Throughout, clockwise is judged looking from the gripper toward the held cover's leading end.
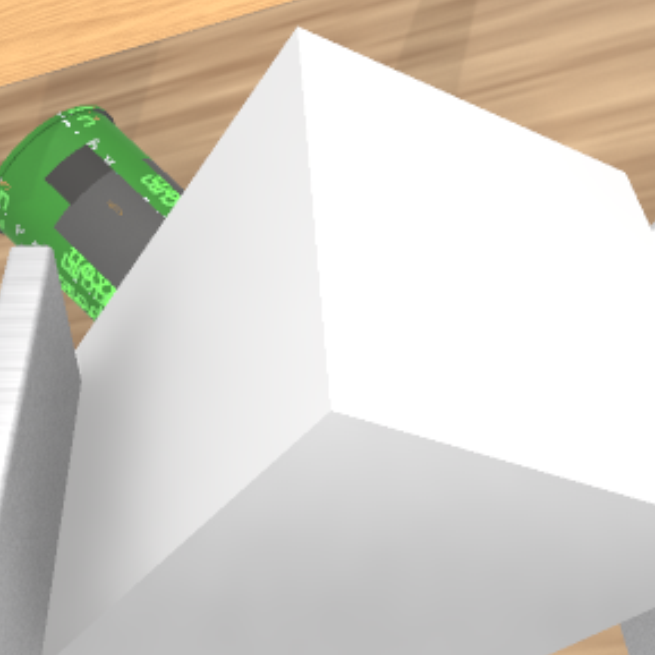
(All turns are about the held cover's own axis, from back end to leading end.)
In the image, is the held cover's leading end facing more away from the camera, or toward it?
away
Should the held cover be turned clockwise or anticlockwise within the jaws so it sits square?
anticlockwise
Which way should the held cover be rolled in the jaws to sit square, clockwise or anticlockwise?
anticlockwise
